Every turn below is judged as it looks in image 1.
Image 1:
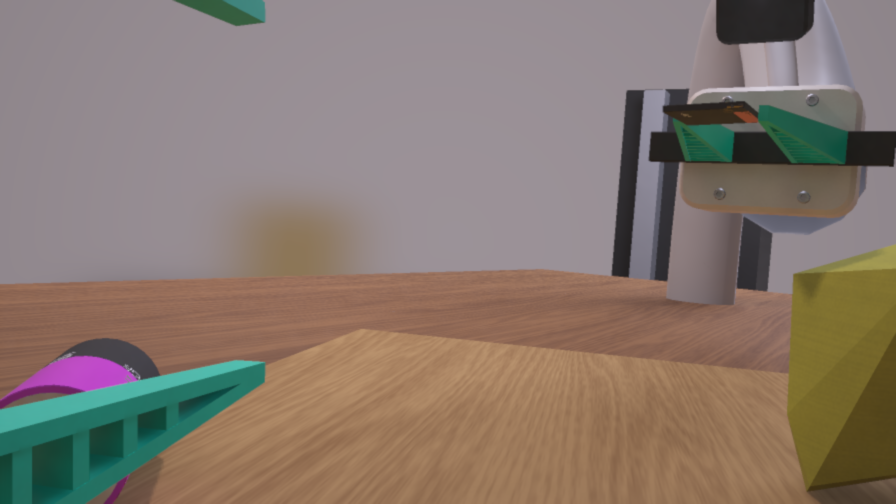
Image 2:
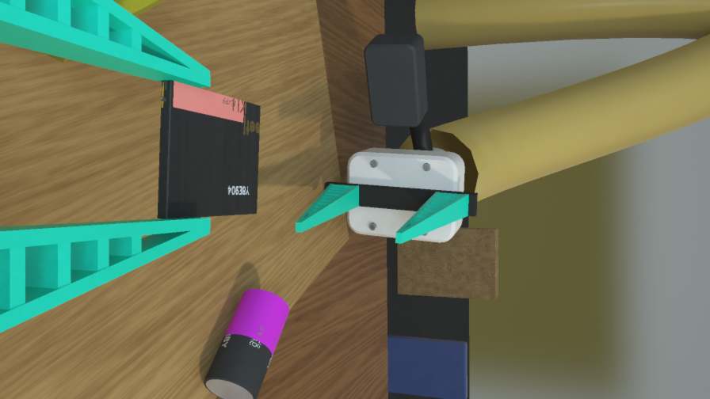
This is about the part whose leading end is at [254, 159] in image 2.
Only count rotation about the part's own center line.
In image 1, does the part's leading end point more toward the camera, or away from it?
toward
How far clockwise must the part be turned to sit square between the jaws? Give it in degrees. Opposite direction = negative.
2
